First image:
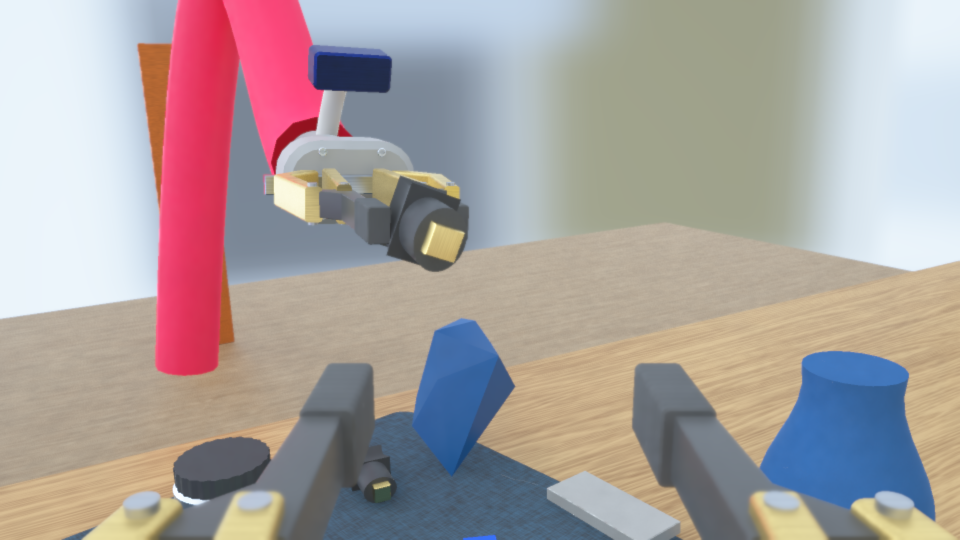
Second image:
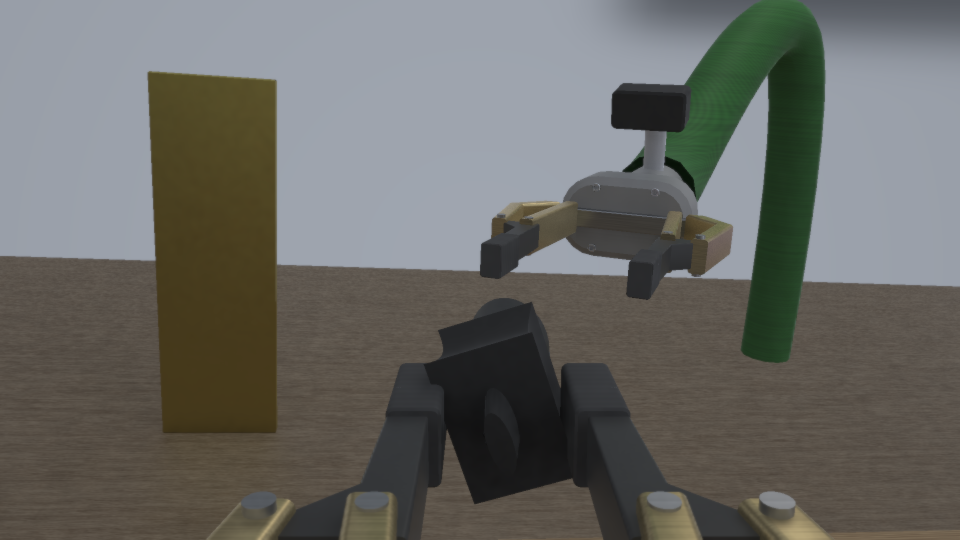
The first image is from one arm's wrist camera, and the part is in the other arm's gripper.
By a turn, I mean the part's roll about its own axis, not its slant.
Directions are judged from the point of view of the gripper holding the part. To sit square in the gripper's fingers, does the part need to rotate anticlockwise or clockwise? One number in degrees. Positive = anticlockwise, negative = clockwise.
-18
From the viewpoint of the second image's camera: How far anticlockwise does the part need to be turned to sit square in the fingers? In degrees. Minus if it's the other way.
-18
